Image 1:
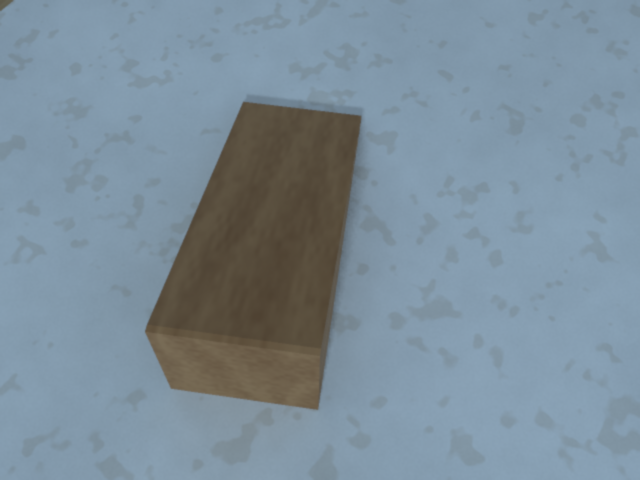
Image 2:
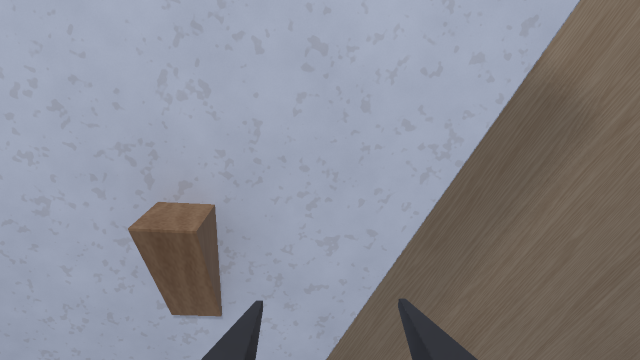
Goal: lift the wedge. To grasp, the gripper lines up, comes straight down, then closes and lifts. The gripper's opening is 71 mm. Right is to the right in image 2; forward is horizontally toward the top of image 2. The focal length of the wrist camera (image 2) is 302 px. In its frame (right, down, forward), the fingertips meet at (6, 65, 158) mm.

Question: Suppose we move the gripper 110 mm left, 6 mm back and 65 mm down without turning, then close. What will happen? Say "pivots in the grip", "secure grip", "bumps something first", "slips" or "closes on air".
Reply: secure grip
